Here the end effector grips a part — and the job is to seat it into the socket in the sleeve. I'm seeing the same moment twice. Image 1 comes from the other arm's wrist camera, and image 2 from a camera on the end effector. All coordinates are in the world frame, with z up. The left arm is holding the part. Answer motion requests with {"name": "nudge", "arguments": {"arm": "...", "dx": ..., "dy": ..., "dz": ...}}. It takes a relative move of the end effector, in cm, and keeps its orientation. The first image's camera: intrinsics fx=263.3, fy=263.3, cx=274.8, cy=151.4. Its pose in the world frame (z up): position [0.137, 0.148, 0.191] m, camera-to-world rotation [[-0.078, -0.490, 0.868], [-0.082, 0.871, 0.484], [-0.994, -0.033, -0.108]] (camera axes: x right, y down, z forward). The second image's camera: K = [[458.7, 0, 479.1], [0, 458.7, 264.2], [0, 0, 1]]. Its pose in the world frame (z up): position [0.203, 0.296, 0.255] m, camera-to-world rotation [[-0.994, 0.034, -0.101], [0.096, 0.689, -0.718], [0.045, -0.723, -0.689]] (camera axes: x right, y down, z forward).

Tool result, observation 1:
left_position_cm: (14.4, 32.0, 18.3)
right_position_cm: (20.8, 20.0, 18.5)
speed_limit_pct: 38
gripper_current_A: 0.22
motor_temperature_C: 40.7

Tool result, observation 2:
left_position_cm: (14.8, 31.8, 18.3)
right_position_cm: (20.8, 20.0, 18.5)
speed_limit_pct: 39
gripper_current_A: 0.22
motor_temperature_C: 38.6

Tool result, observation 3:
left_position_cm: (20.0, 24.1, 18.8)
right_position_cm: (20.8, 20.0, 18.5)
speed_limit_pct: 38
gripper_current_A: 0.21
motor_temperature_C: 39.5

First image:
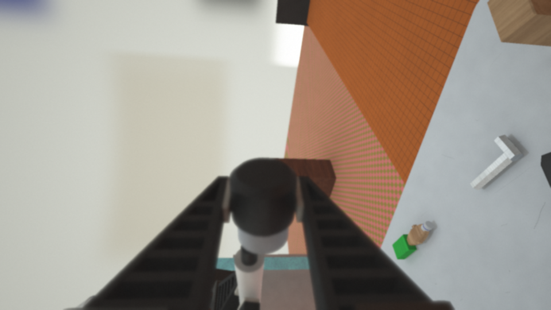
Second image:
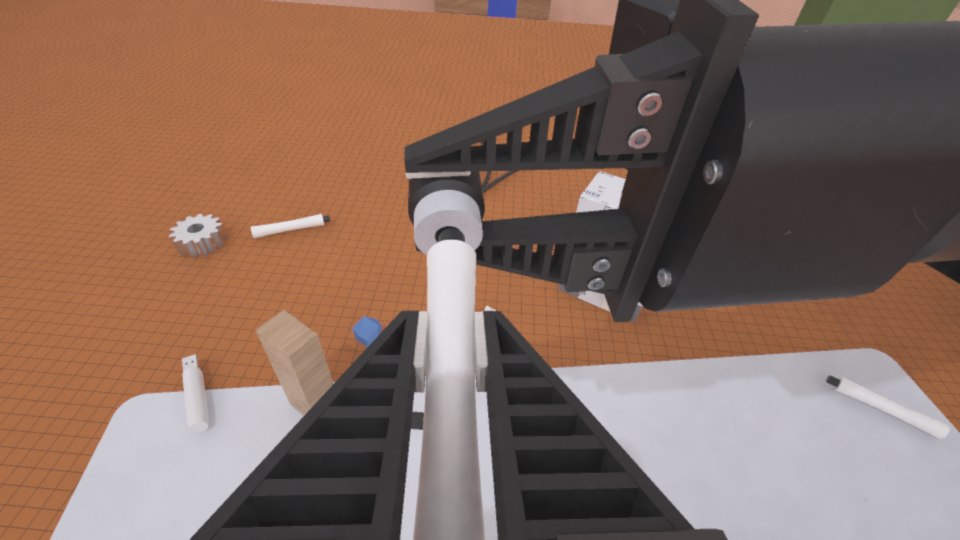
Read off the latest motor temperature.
39.5 C
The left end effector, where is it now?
(20.0, 24.1, 18.8)
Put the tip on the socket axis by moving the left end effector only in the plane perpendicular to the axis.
{"name": "nudge", "arguments": {"arm": "left", "dx": 0.0, "dy": 0.0, "dz": -0.5}}
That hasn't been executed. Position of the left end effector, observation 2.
(14.8, 31.8, 18.3)
